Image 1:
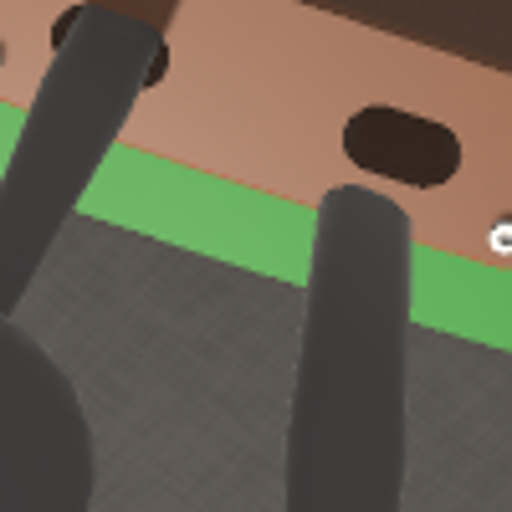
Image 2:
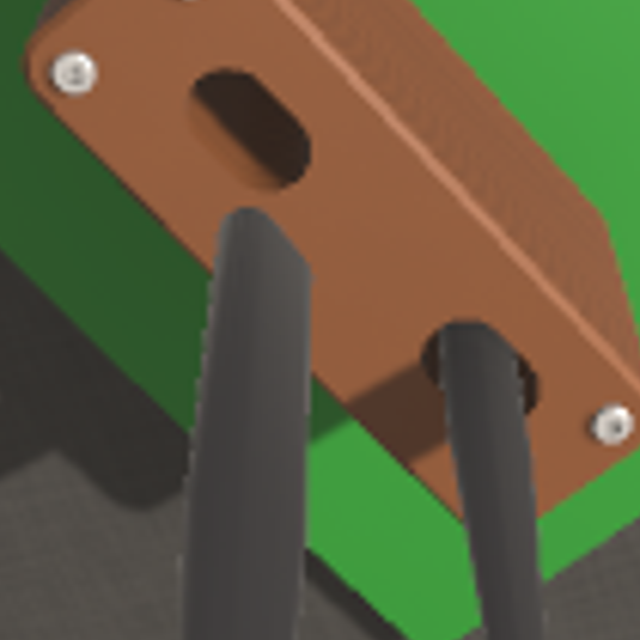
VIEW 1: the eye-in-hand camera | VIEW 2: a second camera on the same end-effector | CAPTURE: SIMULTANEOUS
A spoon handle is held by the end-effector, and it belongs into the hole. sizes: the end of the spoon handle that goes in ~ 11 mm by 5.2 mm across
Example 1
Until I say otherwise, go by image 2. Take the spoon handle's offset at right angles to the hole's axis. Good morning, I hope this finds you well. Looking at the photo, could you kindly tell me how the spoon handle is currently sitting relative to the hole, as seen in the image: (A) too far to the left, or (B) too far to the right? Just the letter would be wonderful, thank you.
B

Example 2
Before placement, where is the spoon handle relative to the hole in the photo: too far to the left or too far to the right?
It's too far to the right.

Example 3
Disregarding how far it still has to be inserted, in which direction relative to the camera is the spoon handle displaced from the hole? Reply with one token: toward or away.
away

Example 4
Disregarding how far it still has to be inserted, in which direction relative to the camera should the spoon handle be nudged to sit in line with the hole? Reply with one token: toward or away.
toward

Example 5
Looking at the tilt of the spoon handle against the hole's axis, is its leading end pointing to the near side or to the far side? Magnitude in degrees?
0°

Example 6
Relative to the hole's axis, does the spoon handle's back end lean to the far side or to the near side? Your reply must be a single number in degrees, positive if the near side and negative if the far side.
0
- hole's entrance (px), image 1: (402, 147)
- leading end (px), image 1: (366, 201)
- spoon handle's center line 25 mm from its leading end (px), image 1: (357, 311)
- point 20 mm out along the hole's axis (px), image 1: (400, 220)
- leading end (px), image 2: (266, 236)
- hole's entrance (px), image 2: (247, 131)
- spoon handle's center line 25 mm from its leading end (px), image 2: (257, 366)
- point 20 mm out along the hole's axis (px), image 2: (238, 213)
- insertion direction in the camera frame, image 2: [0.00, -0.30, 0.95]
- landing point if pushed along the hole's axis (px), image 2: (273, 159)
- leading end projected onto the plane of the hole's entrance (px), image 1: (371, 135)

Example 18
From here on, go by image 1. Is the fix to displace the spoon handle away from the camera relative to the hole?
Yes

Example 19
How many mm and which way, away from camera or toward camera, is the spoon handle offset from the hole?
1.4 mm toward the camera.
